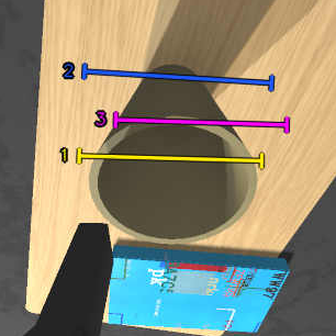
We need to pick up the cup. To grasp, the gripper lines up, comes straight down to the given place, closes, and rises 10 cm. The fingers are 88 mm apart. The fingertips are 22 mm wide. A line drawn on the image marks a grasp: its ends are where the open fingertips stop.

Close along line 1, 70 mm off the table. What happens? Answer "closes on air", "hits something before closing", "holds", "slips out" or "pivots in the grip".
holds
